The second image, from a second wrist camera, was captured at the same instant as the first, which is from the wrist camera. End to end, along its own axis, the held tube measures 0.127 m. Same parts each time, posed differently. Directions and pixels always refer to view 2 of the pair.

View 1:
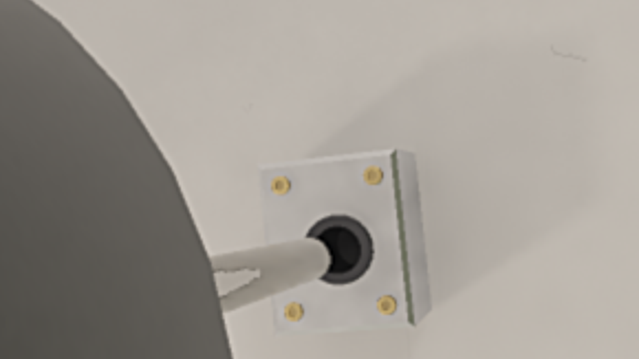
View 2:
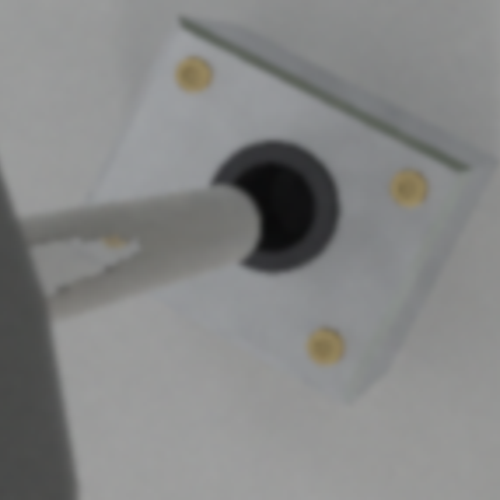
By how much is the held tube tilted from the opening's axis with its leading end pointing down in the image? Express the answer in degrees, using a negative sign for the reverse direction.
0
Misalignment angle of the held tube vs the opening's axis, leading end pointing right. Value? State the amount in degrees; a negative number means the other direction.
0
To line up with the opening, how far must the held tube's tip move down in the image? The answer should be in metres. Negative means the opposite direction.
-0.0006
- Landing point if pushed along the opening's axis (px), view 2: [270, 212]
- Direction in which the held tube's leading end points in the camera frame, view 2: [0.30, 0.01, 0.95]
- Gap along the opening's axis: 0.0298 m

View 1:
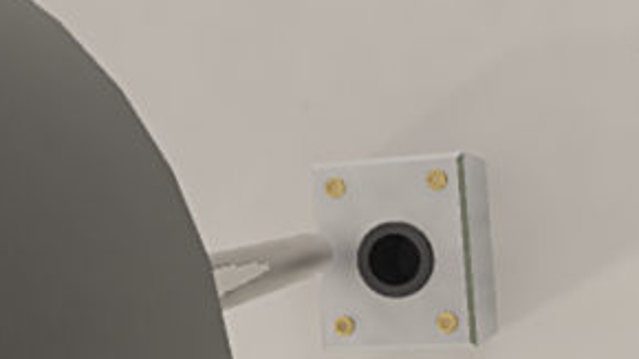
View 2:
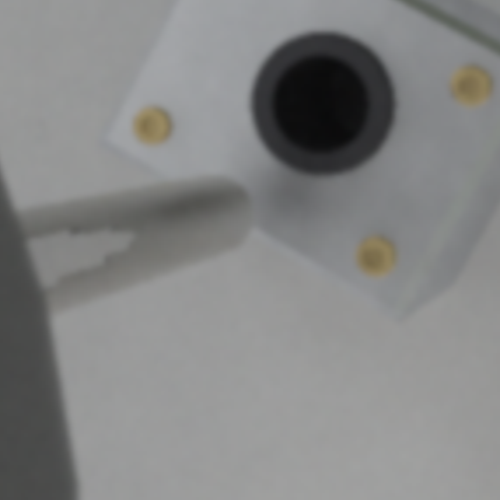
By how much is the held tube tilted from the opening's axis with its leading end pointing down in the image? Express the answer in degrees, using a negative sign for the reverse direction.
2
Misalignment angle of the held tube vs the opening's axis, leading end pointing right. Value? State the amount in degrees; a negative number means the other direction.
-4
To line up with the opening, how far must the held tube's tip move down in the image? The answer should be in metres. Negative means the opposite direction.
-0.0114
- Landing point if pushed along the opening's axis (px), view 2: [241, 205]
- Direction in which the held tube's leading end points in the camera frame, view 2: [0.30, 0.00, 0.96]
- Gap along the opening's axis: 0.0115 m

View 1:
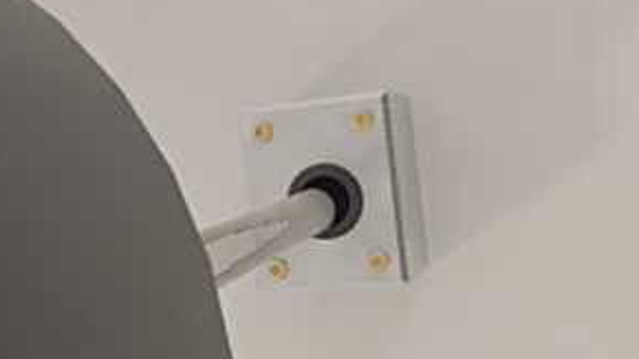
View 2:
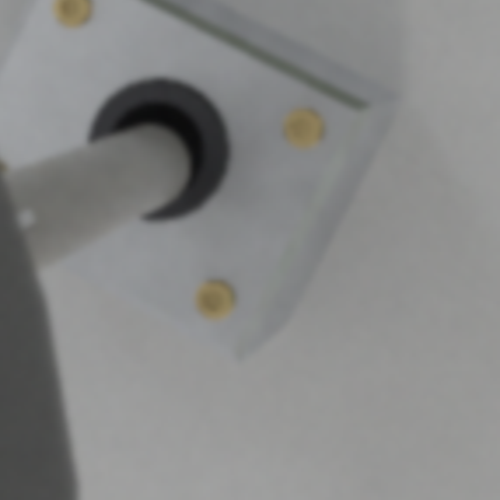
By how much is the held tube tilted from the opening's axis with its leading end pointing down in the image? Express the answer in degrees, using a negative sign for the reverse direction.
-1
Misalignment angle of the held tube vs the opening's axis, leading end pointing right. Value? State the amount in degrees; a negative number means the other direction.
-2
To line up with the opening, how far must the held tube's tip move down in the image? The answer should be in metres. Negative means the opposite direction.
-0.0014
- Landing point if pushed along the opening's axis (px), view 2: [163, 162]
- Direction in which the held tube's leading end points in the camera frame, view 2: [0.24, -0.04, 0.97]
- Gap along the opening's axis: 0.0075 m
